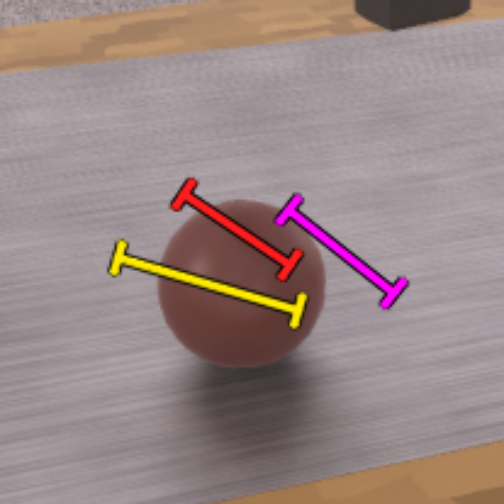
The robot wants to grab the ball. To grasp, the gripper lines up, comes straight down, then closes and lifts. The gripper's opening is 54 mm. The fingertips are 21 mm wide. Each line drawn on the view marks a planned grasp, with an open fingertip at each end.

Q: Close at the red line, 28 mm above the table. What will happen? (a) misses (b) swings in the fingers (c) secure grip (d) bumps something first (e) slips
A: d
